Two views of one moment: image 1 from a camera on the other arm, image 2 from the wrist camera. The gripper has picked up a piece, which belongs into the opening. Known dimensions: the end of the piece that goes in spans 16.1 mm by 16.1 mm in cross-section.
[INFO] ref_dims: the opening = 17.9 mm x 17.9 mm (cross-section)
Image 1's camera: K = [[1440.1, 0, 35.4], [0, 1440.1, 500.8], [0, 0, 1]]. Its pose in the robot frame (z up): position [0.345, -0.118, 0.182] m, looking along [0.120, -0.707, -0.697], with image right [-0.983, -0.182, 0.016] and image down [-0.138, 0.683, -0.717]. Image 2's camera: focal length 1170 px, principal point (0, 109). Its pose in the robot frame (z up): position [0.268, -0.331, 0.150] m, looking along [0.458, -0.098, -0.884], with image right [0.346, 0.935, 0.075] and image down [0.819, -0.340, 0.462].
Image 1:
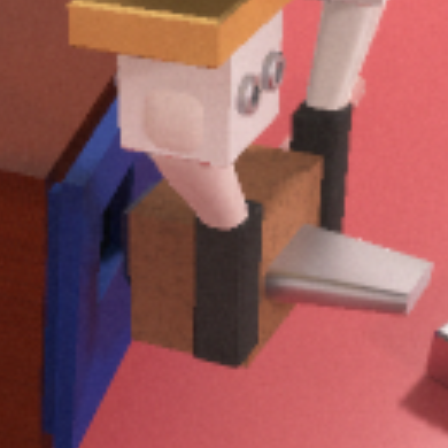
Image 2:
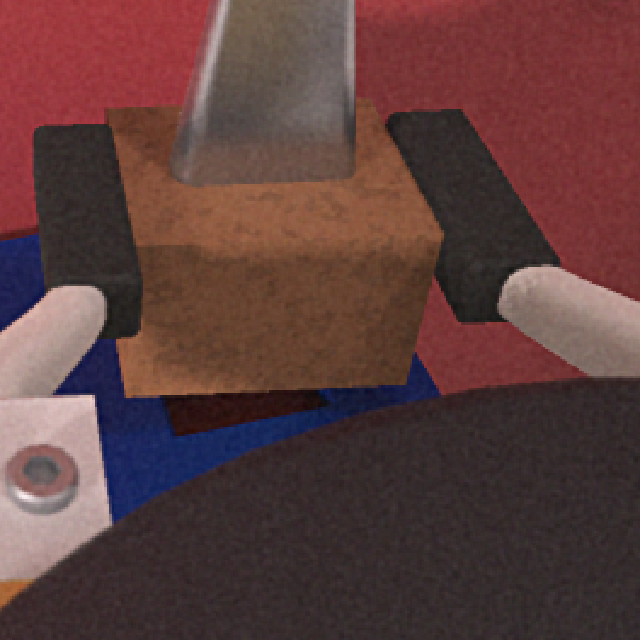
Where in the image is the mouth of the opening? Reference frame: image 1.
(116, 232)

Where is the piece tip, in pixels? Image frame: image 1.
(136, 229)

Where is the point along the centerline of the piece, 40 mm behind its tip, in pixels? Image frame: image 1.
(360, 276)

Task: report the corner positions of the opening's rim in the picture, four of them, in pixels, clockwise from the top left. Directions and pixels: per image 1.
(134, 161), (128, 247), (98, 302), (103, 214)

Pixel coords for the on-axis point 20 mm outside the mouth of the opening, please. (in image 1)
(228, 255)

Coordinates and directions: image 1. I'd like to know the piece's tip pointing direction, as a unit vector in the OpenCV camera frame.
[-0.87, -0.27, 0.41]

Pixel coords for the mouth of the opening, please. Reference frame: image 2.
(233, 366)

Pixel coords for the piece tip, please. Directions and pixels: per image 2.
(237, 351)

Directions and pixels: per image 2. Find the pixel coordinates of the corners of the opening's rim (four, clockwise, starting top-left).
(146, 334), (284, 306), (330, 402), (175, 433)

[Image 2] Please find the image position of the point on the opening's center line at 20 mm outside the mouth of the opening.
(214, 231)

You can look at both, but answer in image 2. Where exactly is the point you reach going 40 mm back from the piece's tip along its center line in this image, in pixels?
(275, 62)

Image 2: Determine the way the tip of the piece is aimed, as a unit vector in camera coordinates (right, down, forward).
[0.02, 0.83, 0.56]

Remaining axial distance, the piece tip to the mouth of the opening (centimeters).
0.37 cm

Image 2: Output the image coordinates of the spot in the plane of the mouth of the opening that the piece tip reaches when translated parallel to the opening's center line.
(240, 374)

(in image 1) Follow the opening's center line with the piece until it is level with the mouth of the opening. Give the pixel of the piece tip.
(115, 225)

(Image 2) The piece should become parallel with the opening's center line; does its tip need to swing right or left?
right

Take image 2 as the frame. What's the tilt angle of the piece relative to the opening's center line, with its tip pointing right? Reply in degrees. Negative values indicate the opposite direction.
-10

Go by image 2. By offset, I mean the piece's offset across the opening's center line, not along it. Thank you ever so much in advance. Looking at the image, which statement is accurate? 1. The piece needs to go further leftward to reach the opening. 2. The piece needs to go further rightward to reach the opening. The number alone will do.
1

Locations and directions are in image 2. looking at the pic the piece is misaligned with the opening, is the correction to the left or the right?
to the left

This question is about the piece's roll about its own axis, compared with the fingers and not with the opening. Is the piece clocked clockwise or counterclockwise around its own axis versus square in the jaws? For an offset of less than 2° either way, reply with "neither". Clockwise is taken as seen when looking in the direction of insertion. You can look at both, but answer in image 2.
neither

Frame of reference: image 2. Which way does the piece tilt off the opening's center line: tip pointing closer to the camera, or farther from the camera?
farther

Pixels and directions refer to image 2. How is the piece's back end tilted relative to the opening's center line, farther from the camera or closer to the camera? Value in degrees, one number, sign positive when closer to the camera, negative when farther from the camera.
+5

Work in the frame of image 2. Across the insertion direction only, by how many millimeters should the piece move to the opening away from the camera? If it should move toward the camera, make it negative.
+1.6 mm

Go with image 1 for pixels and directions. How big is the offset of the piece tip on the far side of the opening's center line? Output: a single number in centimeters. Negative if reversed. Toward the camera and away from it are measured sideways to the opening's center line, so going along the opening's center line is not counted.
-0.14

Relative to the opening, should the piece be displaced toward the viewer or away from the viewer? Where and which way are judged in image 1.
Away from the viewer

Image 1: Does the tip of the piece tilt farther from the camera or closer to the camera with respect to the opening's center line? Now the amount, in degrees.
farther, 11°

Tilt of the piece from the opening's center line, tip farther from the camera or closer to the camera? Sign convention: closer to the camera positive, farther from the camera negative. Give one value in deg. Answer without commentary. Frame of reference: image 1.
-11
